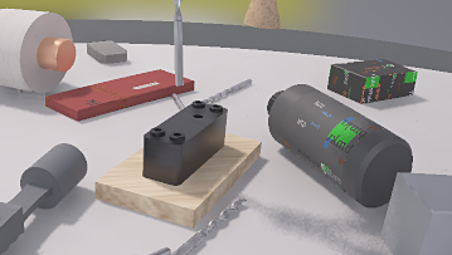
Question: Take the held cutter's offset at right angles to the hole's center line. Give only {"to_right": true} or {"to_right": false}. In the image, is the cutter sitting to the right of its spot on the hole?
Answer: {"to_right": false}
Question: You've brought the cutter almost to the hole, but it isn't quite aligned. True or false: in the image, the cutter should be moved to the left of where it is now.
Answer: False
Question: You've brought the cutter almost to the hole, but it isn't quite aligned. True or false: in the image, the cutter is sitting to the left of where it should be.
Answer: True
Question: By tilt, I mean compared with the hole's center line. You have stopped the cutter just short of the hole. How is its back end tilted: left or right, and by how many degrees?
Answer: Left, 4°
